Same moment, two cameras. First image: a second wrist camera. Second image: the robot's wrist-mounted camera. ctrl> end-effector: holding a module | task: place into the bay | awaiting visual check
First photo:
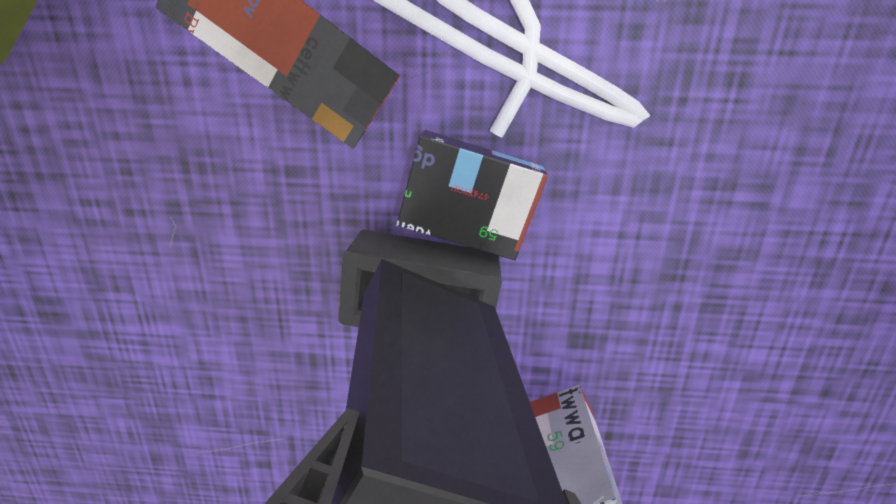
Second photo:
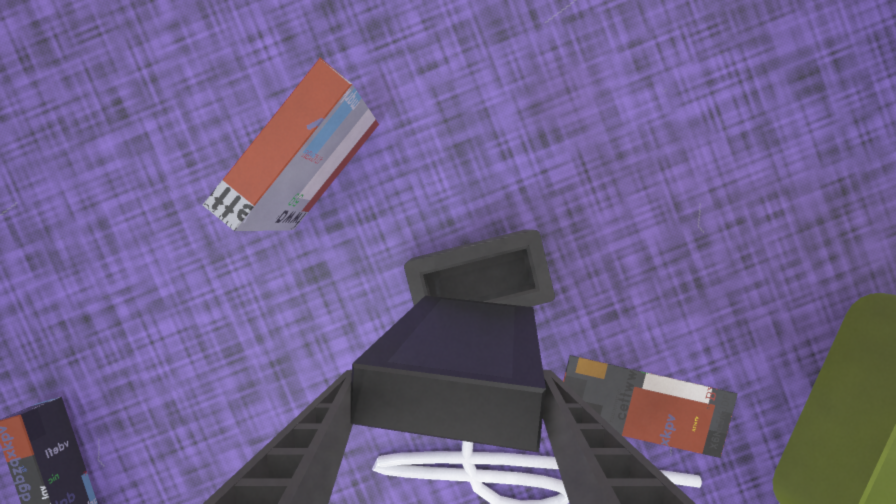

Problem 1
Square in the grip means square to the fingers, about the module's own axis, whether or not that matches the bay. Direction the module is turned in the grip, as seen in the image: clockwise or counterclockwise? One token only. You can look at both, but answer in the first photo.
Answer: clockwise
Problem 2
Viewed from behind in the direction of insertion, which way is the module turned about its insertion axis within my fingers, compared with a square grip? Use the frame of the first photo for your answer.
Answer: Clockwise
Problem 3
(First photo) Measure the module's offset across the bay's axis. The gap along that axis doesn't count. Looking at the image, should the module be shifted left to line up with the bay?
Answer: Yes
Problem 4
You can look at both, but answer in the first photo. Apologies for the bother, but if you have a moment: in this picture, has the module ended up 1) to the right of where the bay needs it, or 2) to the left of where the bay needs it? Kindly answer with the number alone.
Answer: 1
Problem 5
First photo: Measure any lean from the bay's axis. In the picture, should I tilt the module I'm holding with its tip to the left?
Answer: No
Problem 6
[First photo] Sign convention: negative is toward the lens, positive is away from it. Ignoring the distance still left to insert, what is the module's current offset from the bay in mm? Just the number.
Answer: -14
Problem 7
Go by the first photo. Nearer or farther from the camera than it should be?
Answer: nearer
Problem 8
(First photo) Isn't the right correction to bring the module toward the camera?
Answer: No
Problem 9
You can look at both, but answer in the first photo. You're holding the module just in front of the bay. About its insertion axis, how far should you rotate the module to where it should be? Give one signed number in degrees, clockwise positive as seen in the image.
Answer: -19°
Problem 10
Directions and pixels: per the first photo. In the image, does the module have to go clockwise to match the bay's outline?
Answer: No.
